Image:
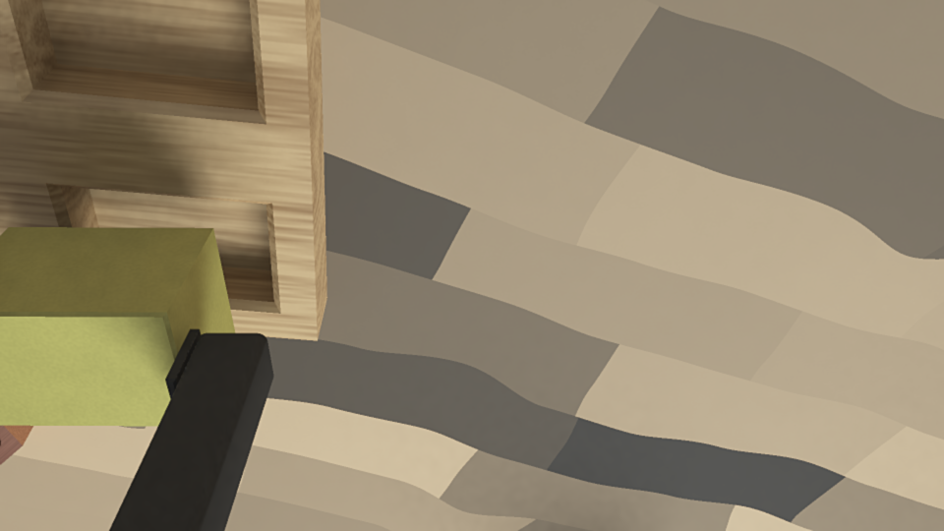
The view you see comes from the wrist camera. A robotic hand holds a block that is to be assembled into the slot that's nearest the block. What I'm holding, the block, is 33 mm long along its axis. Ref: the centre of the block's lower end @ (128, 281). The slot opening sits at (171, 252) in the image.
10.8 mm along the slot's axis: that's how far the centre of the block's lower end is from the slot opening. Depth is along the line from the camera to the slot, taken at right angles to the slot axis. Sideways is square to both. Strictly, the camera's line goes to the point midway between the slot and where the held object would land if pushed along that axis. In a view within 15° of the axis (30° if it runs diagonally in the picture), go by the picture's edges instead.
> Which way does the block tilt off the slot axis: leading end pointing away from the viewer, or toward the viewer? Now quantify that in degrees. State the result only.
6 degrees away

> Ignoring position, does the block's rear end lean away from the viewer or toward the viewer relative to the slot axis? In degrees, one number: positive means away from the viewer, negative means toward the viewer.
-6

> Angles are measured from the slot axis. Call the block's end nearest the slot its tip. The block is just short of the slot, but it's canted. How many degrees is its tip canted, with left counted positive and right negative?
-3°

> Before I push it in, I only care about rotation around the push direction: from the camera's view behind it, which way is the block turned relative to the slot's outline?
Counterclockwise

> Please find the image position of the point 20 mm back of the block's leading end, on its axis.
(93, 334)

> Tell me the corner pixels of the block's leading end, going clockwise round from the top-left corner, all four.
(14, 228), (211, 229), (233, 329), (51, 328)

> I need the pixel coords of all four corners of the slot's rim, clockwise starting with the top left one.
(56, 190), (264, 209), (272, 307), (85, 292)

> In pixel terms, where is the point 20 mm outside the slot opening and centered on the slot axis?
(143, 308)

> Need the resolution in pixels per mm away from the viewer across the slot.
3.0

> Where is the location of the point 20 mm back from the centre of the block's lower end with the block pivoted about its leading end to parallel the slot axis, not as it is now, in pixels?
(95, 341)

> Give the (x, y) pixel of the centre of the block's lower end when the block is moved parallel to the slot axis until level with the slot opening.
(143, 252)
